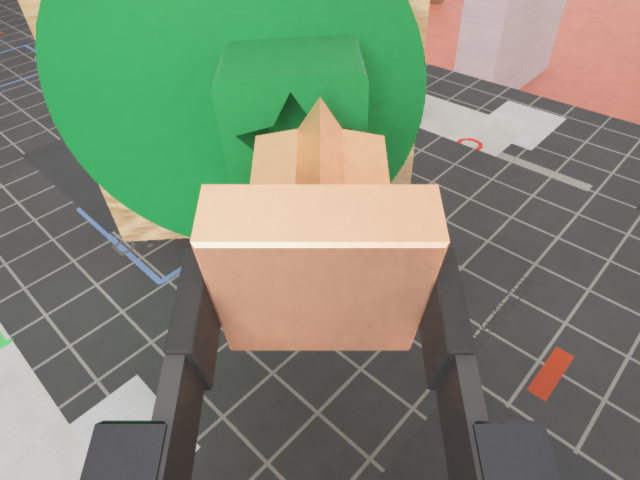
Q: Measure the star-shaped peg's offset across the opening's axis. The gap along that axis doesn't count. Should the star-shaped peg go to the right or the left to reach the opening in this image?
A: The left
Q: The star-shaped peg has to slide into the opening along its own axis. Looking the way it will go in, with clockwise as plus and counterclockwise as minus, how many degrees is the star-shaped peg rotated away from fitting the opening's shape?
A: +2°
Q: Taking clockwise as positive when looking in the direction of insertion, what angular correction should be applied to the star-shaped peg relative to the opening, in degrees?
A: -2°
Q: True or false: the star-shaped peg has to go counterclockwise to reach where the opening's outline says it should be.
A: True.
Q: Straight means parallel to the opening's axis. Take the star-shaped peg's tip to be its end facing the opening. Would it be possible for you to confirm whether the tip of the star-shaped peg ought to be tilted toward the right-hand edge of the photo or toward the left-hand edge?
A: It ought to be tilted toward the left-hand edge.
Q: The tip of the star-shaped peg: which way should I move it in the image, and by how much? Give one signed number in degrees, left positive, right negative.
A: 2°
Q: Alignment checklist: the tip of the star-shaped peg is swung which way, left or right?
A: right
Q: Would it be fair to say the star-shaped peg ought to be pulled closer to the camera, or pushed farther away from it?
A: pushed
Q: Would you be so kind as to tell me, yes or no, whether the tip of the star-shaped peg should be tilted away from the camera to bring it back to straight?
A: Yes
